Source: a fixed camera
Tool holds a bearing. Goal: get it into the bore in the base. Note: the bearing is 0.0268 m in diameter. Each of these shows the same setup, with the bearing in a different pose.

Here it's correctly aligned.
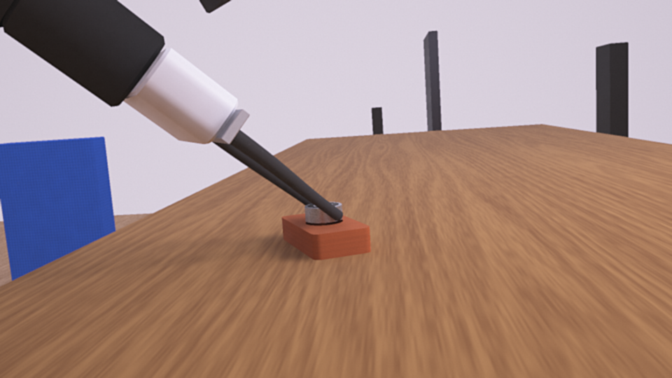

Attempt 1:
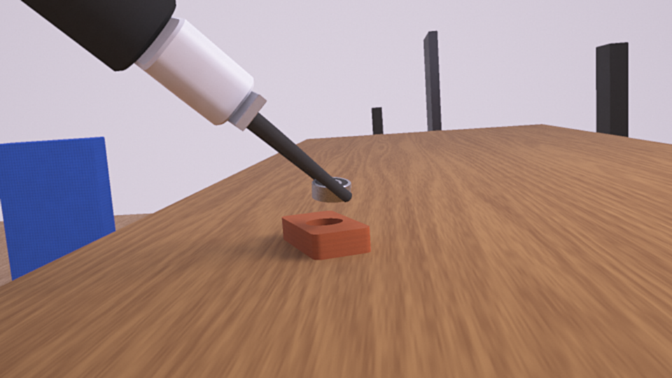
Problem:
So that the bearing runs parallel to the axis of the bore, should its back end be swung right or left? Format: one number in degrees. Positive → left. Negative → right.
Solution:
5
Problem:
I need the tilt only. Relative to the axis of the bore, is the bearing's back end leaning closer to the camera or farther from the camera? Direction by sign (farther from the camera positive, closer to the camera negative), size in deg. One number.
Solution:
-9

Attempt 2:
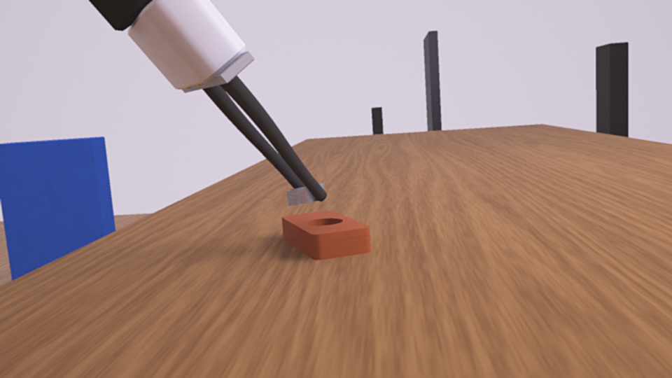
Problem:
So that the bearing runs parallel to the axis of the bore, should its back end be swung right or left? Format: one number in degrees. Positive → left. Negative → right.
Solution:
-7
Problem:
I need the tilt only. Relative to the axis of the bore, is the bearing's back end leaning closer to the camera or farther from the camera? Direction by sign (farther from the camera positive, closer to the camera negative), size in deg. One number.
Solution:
6

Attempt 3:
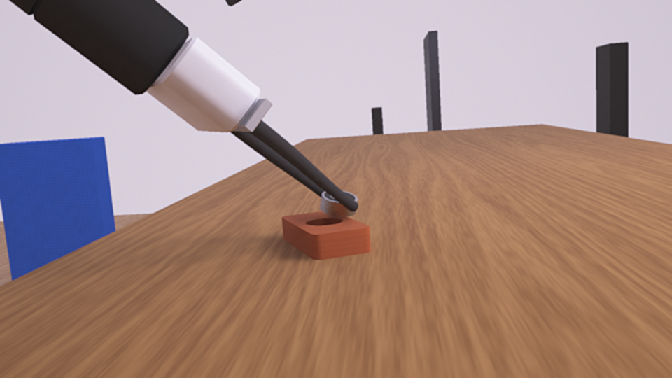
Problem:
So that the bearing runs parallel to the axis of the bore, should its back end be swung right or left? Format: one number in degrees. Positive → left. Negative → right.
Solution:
10
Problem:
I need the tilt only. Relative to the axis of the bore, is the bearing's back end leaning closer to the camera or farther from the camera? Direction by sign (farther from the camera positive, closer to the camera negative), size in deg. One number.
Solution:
-12

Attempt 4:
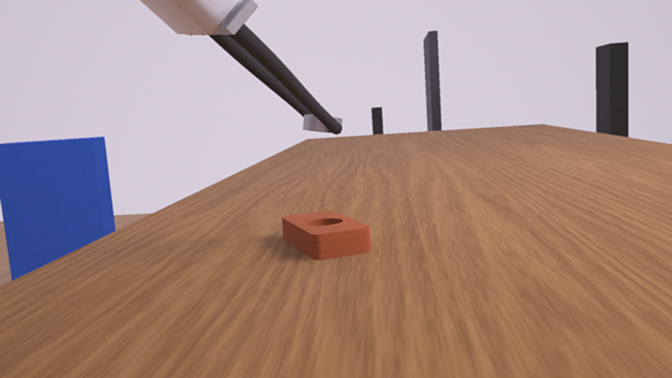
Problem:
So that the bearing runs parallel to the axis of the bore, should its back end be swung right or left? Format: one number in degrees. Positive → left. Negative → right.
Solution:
10
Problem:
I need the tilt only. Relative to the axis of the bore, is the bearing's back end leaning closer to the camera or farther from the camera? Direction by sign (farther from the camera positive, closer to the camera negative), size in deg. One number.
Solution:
4

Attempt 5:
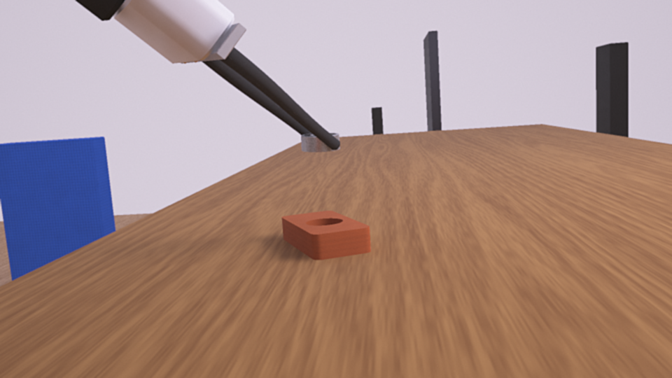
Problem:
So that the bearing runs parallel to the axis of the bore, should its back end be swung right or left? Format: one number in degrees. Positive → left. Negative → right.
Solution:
1
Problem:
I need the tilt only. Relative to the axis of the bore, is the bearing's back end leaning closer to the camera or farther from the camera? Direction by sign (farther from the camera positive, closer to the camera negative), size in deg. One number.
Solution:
-3
